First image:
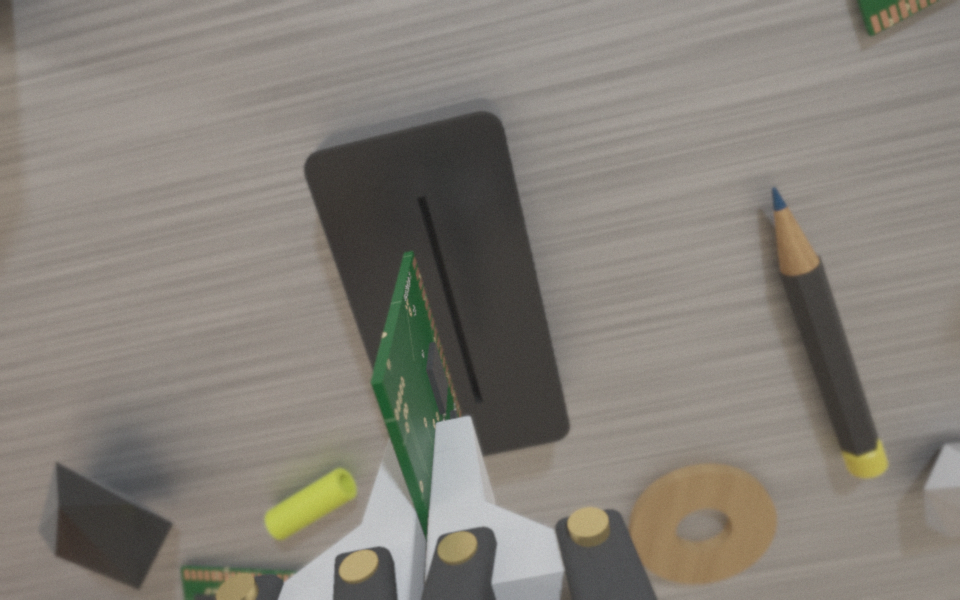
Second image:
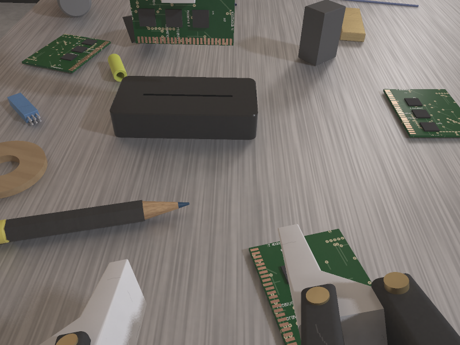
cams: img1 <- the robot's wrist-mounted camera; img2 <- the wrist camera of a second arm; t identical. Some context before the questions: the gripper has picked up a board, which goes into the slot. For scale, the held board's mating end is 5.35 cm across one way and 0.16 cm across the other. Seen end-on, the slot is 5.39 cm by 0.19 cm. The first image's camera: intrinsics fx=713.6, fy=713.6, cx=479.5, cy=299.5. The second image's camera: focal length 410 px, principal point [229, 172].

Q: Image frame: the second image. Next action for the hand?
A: It's lined up and straight, so push it straight in.
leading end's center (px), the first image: [447, 380]
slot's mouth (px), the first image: [452, 306]
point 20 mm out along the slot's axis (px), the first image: [449, 348]
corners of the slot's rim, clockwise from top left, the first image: [417, 199], [425, 197], [482, 400], [475, 402]
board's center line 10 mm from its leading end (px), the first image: [445, 409]
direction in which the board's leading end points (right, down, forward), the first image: [0.00, -0.42, 0.91]
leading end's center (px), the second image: [184, 43]
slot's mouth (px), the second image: [187, 95]
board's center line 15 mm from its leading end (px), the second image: [183, 16]
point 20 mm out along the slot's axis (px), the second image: [186, 64]
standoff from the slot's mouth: 0.032 m
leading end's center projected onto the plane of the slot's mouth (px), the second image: [187, 95]
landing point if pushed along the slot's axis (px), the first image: [452, 307]
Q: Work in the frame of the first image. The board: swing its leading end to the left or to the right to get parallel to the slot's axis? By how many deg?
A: 0°
